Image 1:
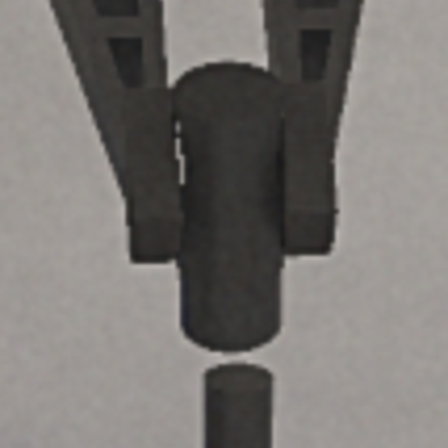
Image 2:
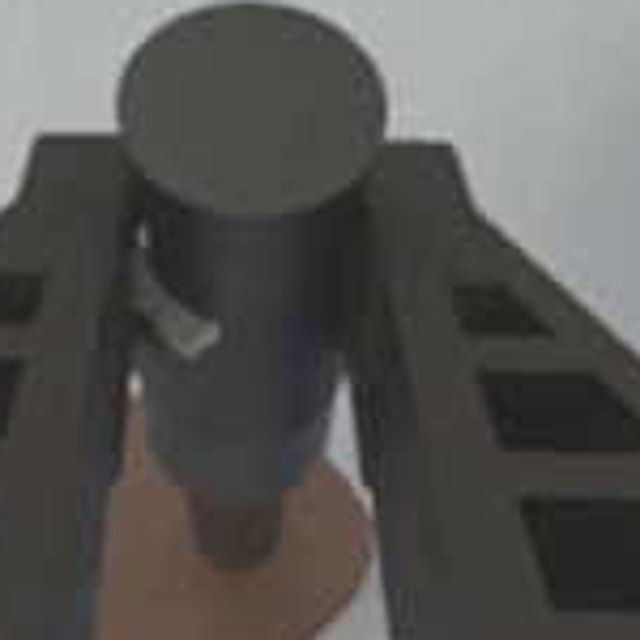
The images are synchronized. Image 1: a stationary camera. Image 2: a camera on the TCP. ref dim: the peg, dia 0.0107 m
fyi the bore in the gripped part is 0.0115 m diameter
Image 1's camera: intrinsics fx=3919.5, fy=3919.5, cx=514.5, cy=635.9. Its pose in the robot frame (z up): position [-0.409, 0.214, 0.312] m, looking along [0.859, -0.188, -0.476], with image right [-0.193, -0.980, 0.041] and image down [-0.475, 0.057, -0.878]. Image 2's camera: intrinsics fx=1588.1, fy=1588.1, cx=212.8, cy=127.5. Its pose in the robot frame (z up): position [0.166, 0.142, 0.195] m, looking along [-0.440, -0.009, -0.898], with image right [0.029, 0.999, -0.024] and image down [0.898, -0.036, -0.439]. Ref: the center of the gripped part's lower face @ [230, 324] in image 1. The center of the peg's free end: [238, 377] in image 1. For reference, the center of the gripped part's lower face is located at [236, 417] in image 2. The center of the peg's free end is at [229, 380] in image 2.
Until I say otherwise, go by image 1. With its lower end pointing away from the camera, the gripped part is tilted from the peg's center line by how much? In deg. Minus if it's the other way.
+11

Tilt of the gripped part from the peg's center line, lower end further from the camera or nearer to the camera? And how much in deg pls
11° further

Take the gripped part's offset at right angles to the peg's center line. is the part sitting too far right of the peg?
no

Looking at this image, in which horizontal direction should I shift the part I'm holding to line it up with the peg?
To the right.

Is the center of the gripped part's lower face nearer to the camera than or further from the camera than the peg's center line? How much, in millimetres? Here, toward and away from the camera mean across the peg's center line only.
5 mm further

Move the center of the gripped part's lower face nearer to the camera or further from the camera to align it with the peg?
Nearer
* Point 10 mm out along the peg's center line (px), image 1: [238, 316]
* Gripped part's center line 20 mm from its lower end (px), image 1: [229, 213]
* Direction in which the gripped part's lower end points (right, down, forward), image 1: [-0.04, 0.77, 0.64]
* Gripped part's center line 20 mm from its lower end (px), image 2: [242, 287]
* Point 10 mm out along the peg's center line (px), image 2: [227, 343]
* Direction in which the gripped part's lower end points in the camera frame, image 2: [-0.01, 0.60, 0.80]
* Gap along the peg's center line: 6 mm
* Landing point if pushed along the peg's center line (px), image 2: [236, 439]
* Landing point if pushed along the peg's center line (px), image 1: [230, 363]
